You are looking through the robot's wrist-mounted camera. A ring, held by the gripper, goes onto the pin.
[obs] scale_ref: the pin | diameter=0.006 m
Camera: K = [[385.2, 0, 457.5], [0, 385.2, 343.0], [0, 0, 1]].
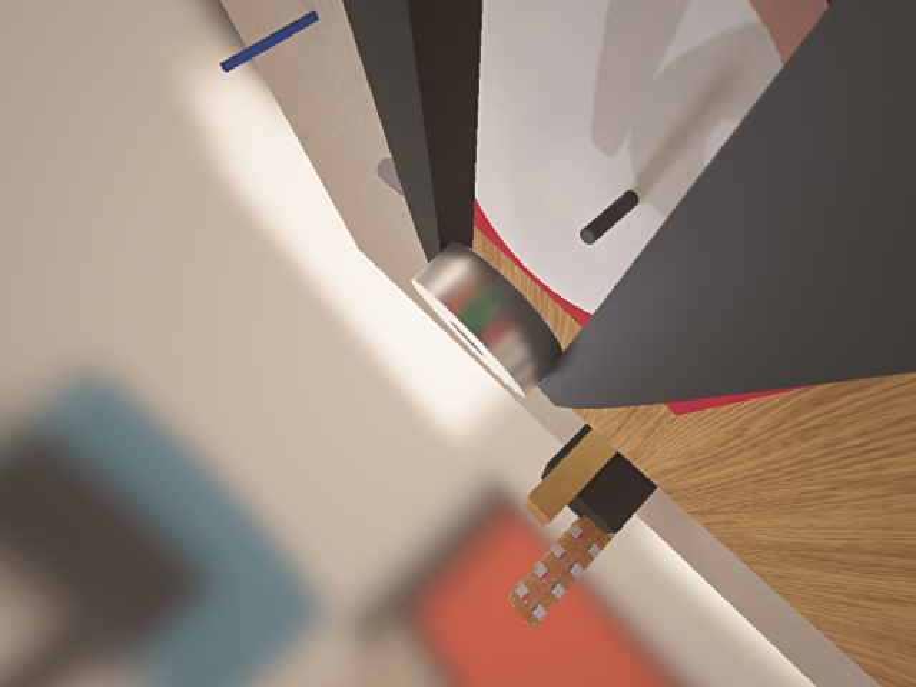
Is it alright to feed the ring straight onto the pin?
No. Swing the ring's rear end 3° toward the top of the picture and 10° to the near side, pivoting on its leading end. Shift the ring 4.9 mm to the far side. Then push it straight on.
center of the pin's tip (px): (586, 237)
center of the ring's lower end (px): (504, 303)
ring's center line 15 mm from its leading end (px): (467, 338)
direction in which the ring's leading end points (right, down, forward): [0.72, -0.69, 0.04]
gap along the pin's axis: 38.2 mm
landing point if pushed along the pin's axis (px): (591, 227)
